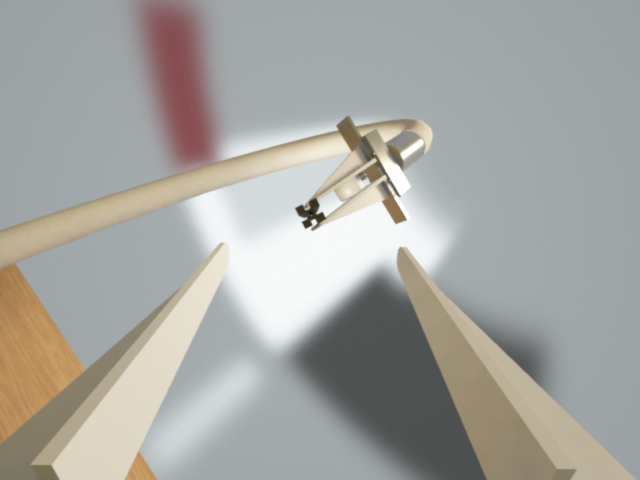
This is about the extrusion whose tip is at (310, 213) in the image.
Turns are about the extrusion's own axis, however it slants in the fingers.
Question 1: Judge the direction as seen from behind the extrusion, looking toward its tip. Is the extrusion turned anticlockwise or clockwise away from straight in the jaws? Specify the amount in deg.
anticlockwise, 7°
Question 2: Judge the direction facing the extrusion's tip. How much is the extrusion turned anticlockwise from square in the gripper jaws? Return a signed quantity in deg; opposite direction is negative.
-7
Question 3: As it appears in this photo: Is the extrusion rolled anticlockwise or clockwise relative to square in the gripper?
clockwise
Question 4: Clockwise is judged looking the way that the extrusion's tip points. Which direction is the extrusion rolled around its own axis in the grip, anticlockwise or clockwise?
anticlockwise
